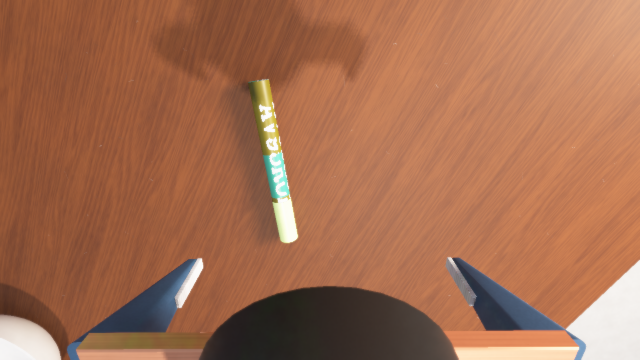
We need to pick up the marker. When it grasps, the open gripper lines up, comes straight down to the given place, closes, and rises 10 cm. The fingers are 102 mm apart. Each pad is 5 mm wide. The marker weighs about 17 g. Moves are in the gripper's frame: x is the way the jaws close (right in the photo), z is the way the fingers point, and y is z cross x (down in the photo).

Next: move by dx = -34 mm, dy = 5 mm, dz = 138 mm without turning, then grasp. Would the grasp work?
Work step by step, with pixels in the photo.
Open fingertips: (220, 165) and (342, 164)
Their height above the table: 8 mm
Way in: clear.
The fingers overlap it by 8 mm from their tips.
Width at the pads: 16 mm
Once gripped, the pads press on it about 10° from head-on.
Weight: about 17 g
Center of mass: (275, 167), 2 mm horizontally from the middle of where it's gripped
The pads can hold that.
Answer: Yes
